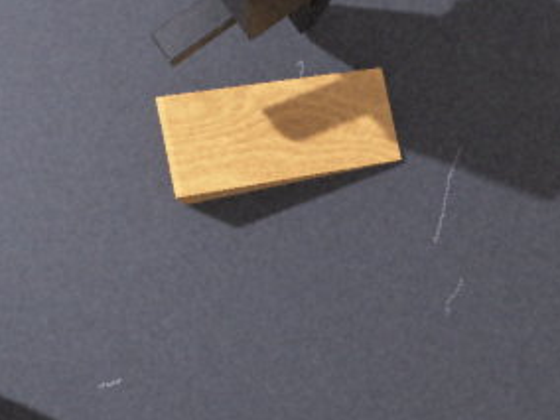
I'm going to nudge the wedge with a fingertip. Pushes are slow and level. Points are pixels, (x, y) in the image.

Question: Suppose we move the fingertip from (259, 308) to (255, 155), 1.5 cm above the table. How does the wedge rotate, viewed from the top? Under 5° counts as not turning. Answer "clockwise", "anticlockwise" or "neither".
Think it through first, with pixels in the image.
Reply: In the image, it goes mostly up.
The center of mass is at (254, 138).
The push's line passes through the center of mass.
Pushing up, through the center of mass, slides it with almost no turn.
Answer: neither
